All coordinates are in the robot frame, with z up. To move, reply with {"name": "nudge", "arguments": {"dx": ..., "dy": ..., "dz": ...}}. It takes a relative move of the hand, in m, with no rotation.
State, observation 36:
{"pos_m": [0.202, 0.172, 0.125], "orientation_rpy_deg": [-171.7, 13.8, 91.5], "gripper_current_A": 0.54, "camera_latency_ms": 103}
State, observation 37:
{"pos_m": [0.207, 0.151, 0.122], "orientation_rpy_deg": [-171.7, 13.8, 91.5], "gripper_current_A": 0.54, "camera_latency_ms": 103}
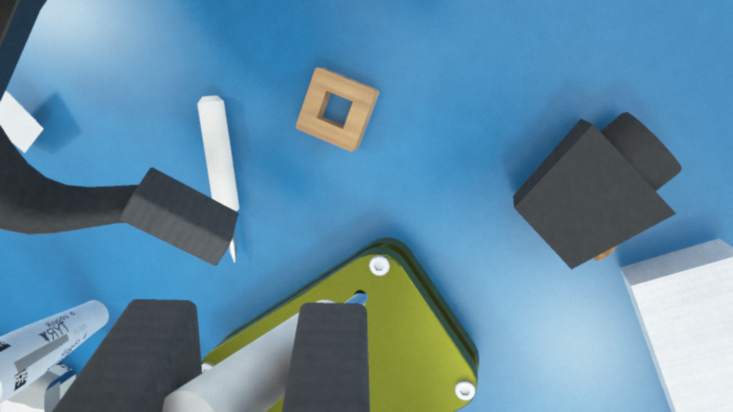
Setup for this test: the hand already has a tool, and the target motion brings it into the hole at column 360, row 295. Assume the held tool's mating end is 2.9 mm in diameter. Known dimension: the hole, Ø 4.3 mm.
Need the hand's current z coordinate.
0.122
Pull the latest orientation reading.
[-171.7, 13.8, 91.5]
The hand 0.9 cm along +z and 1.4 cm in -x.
{"name": "nudge", "arguments": {"dx": -0.014, "dy": 0.000, "dz": 0.009}}
